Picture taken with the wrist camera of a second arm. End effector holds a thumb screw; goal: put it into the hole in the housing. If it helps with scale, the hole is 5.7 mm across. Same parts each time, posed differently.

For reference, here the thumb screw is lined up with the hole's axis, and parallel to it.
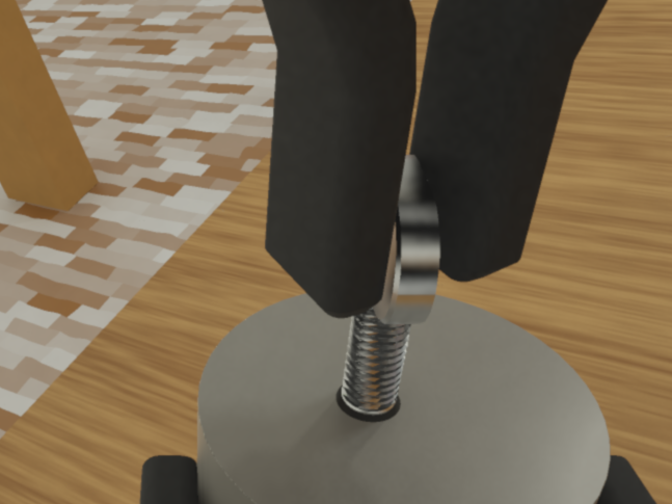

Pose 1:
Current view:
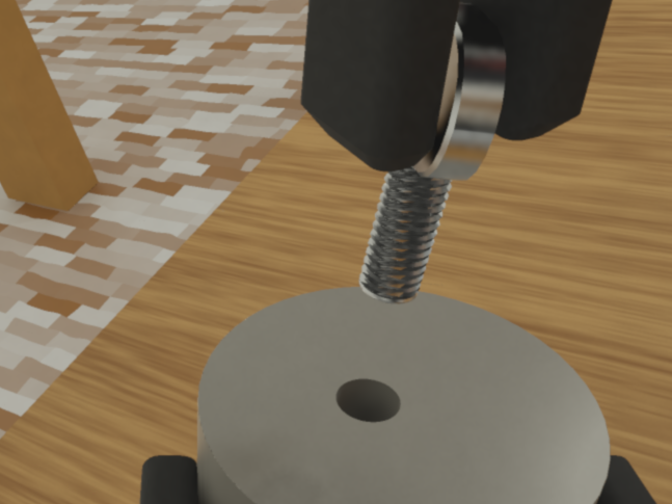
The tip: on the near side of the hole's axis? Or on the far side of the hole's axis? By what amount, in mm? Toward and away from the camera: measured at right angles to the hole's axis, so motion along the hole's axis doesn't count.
Far side, 0.2 mm

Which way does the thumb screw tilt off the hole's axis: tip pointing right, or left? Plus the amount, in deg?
Left, 5 degrees

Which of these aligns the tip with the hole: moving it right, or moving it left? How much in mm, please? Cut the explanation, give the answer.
Left, 0.1 mm

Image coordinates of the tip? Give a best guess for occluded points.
(387, 288)

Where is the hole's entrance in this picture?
(368, 399)

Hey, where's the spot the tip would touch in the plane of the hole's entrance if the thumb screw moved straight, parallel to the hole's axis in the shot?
(369, 398)

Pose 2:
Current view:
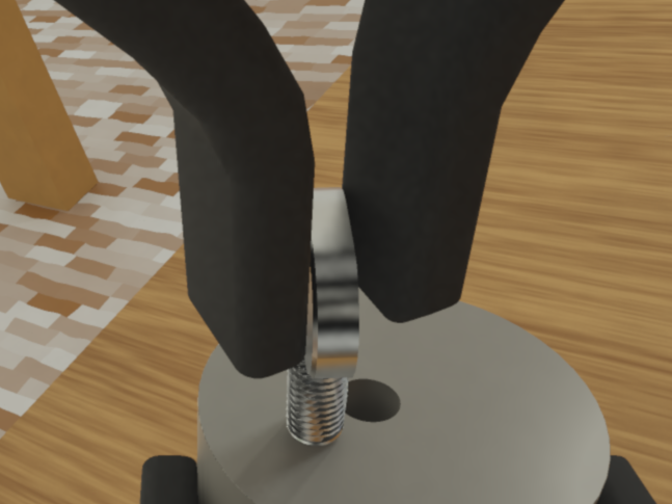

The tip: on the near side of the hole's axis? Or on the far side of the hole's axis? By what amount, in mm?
Near side, 4.8 mm

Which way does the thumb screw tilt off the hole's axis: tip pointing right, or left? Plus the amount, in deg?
Right, 2 degrees

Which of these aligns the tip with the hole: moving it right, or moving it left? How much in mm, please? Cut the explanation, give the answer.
Right, 4.2 mm

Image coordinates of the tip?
(314, 424)

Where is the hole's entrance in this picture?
(368, 399)

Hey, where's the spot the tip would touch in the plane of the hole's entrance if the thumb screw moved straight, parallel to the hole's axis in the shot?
(314, 428)

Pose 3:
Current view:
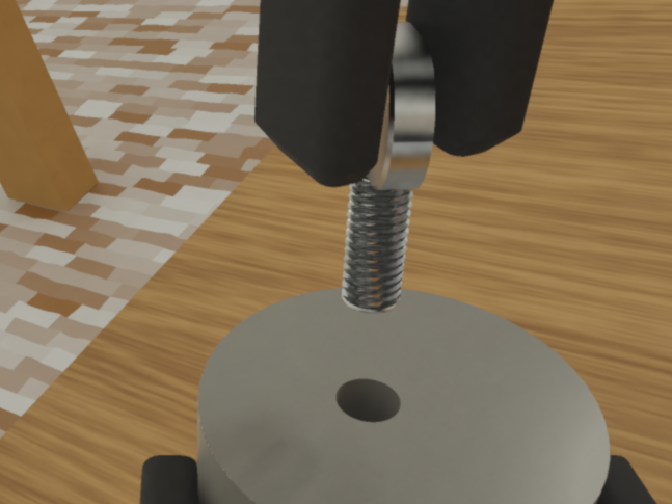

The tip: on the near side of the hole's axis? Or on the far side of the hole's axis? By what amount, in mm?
Far side, 1.5 mm

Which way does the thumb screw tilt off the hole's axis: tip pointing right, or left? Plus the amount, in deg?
Right, 3 degrees

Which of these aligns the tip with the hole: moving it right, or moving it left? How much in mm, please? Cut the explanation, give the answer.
Right, 1.2 mm

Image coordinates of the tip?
(370, 299)

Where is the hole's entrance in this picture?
(368, 399)

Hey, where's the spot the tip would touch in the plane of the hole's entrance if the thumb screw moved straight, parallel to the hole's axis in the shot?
(356, 387)

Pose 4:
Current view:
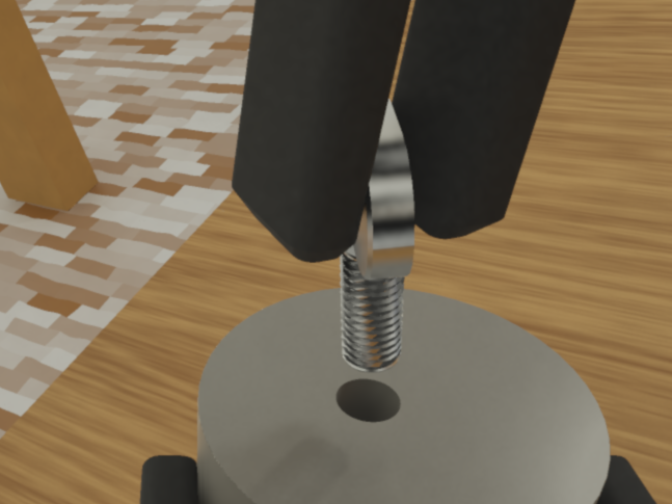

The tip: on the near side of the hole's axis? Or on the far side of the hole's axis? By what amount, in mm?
Near side, 1.3 mm

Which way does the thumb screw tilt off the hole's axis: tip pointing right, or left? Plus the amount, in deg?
Right, 6 degrees

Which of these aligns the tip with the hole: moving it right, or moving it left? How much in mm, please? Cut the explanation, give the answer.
Right, 0.4 mm

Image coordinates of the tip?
(371, 354)

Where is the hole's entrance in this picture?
(368, 399)

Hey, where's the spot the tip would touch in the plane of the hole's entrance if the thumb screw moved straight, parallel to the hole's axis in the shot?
(362, 408)

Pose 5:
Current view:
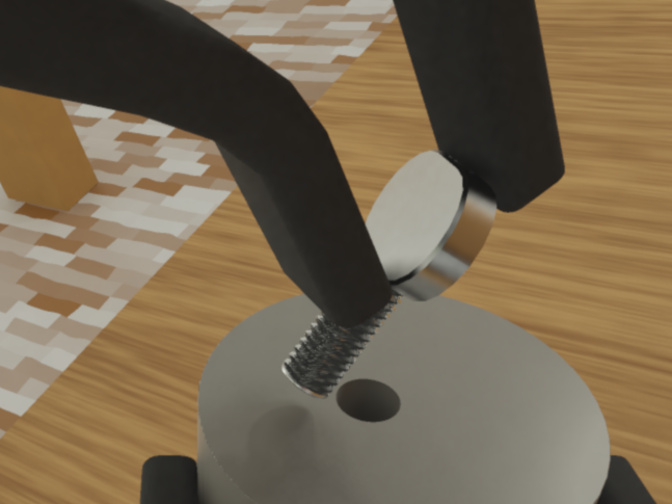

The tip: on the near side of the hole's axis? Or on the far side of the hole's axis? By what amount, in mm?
Near side, 2.2 mm

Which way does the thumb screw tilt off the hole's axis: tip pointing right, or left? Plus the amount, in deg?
Left, 28 degrees

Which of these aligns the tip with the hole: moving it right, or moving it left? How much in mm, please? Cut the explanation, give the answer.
Right, 5.7 mm

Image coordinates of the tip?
(303, 381)

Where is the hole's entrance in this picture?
(368, 399)

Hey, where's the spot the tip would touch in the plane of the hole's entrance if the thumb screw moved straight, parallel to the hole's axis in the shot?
(301, 407)

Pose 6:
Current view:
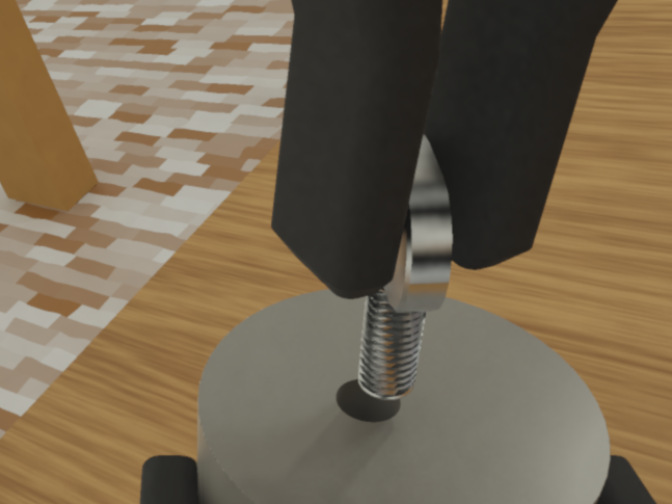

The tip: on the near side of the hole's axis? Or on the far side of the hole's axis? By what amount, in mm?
0.0 mm

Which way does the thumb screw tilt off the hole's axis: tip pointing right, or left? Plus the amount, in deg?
Right, 2 degrees

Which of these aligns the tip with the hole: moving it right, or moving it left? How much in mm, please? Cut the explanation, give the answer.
Left, 1.2 mm

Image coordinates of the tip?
(385, 381)

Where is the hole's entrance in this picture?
(368, 399)

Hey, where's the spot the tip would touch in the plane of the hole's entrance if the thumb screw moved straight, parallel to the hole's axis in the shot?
(382, 402)

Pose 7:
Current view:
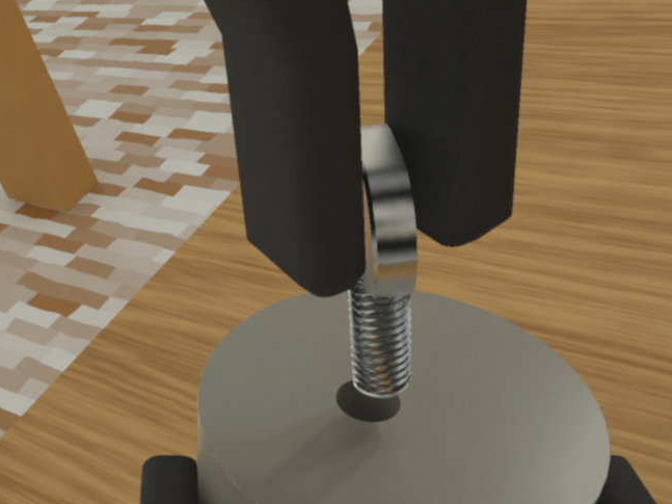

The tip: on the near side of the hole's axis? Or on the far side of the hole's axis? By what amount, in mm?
Near side, 1.0 mm

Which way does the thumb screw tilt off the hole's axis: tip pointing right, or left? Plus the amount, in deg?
Right, 9 degrees

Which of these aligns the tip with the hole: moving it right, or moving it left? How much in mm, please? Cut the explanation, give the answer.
Left, 0.9 mm

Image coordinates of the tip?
(381, 381)

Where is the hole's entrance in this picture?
(368, 399)

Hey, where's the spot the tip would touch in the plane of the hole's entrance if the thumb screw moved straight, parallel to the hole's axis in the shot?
(376, 409)
